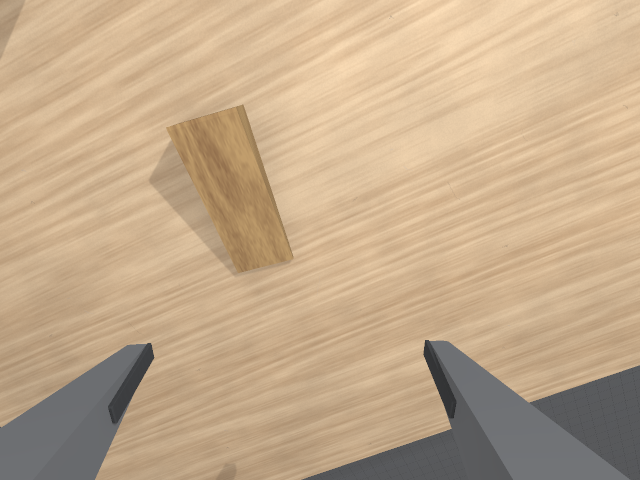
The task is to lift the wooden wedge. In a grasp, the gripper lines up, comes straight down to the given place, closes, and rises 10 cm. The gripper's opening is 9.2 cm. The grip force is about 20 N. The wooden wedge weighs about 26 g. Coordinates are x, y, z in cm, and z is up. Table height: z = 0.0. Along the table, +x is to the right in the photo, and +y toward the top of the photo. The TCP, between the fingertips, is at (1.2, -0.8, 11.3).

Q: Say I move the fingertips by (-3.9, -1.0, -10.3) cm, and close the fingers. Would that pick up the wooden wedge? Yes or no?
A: No

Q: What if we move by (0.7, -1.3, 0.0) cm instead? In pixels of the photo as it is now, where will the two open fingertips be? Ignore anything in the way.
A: (179, 379) and (440, 376)

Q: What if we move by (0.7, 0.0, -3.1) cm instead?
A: (199, 301) and (421, 298)

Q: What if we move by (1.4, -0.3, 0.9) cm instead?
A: (188, 374) and (472, 370)

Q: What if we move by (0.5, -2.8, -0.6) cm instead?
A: (185, 398) and (425, 394)
